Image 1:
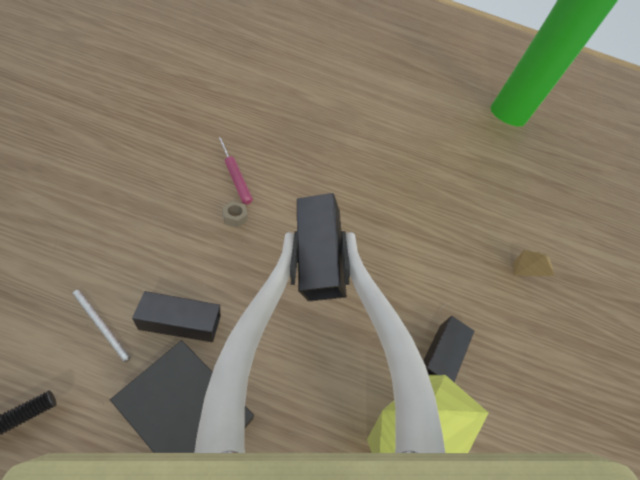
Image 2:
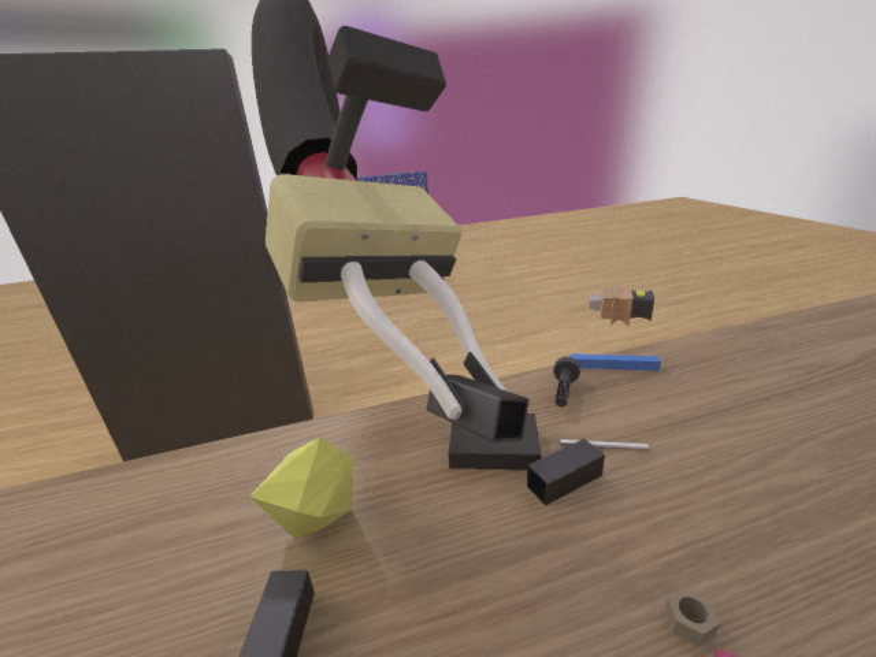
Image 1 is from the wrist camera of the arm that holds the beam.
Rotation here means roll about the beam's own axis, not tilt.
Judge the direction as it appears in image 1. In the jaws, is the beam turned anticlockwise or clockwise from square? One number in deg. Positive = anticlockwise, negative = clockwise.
+13
